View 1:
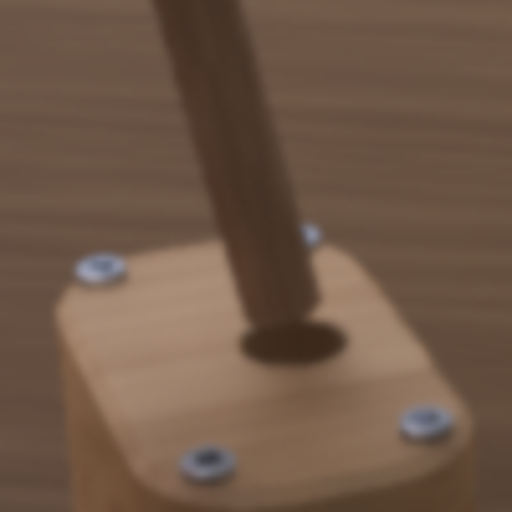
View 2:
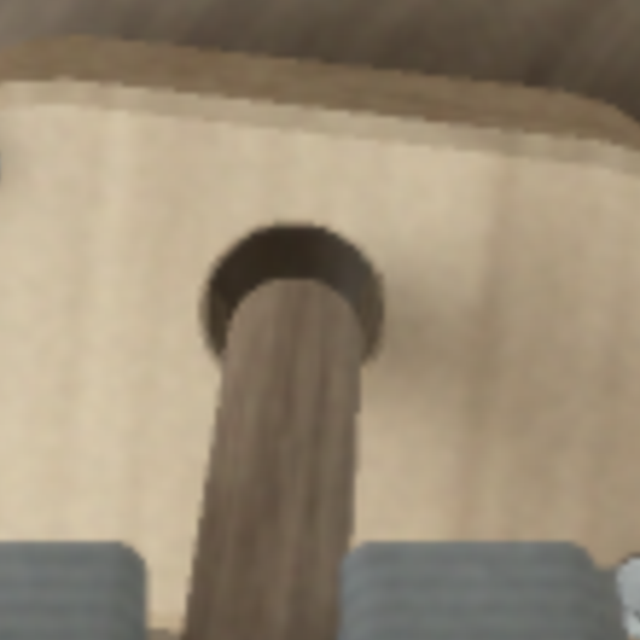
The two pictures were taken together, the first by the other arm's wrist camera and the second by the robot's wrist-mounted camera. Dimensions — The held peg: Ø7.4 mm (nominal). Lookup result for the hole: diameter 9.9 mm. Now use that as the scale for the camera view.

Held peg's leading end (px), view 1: (282, 306)
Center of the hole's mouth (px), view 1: (294, 340)
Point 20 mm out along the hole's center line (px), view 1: (283, 141)
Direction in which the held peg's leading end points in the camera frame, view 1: [0.19, 0.88, 0.45]
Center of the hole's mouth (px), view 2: (294, 312)
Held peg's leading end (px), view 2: (295, 341)
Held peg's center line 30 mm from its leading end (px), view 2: (270, 584)
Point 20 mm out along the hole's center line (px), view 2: (300, 384)
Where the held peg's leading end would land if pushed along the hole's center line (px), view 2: (294, 328)
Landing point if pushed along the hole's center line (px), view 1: (284, 342)
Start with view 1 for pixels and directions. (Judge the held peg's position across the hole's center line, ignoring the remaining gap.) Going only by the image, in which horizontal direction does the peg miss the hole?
Leftward
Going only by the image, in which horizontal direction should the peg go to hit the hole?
Rightward
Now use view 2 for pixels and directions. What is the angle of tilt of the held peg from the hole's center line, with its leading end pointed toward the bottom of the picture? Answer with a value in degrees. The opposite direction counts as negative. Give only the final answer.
-11
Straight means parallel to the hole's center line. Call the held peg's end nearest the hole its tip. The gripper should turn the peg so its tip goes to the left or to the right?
So the tip goes to the left.
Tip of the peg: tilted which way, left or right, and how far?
3° to the right
